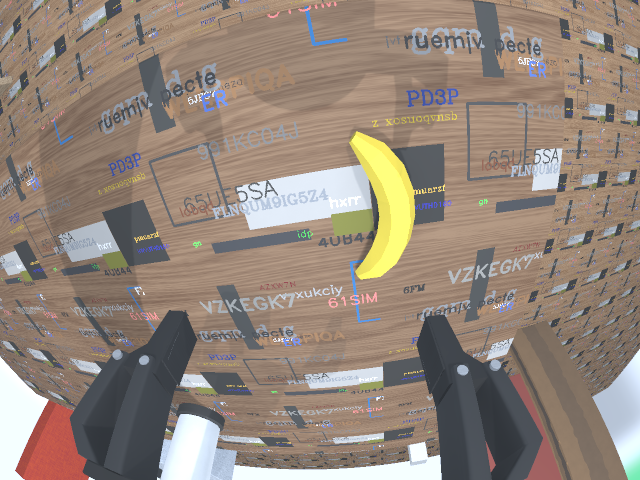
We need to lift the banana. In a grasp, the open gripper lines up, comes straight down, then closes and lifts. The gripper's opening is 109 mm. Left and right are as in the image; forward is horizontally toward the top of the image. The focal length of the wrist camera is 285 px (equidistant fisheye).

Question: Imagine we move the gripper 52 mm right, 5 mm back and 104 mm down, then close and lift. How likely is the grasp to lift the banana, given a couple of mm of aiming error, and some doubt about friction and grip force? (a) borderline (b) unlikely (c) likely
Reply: c

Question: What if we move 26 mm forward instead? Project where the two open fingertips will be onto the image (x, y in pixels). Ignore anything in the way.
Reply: [175, 284] and [434, 288]

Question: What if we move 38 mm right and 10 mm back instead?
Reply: [269, 345] and [482, 337]

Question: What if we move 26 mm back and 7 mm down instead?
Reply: [209, 347] and [406, 351]

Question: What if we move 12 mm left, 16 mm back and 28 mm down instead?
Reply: [196, 309] and [382, 314]

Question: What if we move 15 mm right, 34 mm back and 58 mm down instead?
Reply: [253, 299] and [409, 299]

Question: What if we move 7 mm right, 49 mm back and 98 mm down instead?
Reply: [256, 280] and [387, 281]

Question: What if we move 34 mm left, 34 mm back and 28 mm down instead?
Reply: [174, 325] and [341, 335]

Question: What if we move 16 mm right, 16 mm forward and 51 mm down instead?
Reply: [241, 243] and [429, 244]
